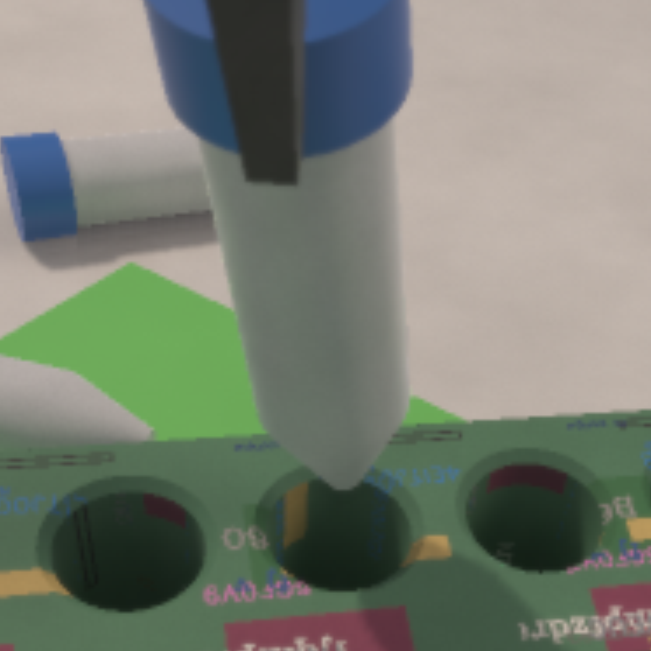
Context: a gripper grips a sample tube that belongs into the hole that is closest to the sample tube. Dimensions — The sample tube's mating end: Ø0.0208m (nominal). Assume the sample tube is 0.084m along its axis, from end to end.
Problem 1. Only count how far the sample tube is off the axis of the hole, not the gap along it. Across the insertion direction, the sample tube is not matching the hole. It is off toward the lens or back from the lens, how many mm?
Back from the lens, 3.9 mm.
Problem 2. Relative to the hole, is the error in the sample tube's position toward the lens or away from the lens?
Away from the lens
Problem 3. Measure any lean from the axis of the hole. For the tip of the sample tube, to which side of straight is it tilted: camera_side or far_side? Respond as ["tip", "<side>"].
["tip", "far_side"]
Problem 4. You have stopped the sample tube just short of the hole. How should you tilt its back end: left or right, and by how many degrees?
Right, 7°
